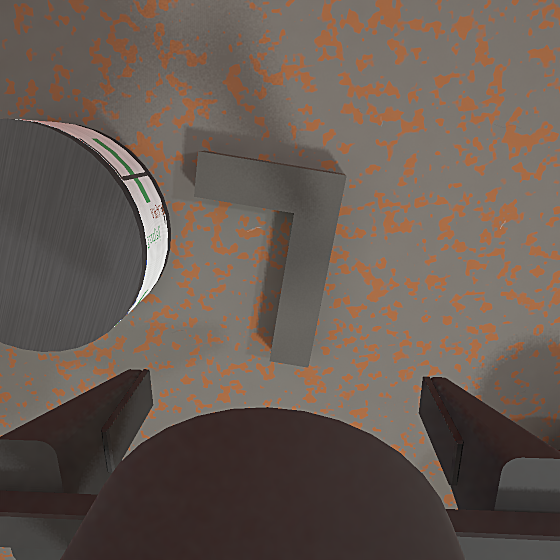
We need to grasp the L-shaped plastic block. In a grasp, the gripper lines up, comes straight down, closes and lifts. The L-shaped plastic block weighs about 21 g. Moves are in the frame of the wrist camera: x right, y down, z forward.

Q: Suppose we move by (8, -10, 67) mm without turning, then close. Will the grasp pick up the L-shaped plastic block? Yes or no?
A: Yes

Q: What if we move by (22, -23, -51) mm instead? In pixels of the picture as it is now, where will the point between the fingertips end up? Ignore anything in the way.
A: (413, 332)

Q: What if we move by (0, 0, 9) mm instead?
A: (283, 383)

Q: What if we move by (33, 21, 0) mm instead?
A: (395, 463)

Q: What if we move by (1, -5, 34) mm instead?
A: (285, 355)
